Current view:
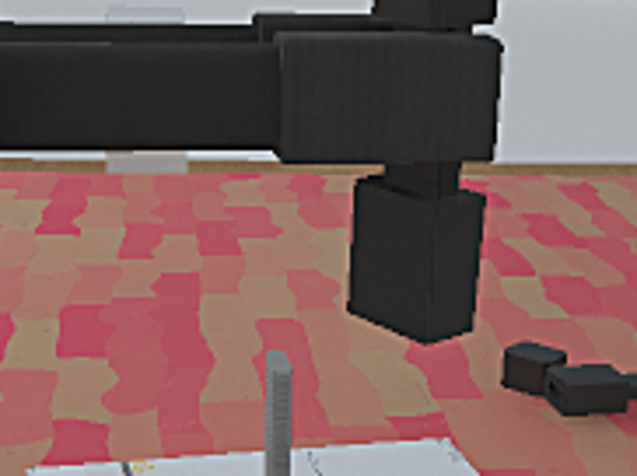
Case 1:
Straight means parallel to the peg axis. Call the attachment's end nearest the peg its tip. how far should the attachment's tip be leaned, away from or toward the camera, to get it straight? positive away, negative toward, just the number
-3°
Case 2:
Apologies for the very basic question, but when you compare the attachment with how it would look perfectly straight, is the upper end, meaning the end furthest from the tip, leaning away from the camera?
No
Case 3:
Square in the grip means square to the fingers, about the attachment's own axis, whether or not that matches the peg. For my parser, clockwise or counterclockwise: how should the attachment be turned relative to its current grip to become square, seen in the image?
clockwise
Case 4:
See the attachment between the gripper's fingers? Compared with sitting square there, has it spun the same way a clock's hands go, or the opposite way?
It has spun the opposite way to a clock's hands, by 32°.
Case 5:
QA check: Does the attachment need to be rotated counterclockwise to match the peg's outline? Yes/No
No
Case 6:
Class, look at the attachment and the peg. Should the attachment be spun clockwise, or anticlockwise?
clockwise
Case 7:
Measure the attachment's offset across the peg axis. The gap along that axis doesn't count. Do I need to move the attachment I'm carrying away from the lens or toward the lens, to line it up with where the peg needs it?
I need to move it toward the lens.
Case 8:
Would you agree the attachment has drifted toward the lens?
No
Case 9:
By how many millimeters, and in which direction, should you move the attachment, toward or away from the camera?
14.5 mm toward the camera
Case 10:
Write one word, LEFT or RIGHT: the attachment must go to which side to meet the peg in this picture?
LEFT
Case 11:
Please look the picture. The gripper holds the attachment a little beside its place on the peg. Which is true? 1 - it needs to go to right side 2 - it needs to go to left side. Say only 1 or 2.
2
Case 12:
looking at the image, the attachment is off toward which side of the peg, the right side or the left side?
the right side
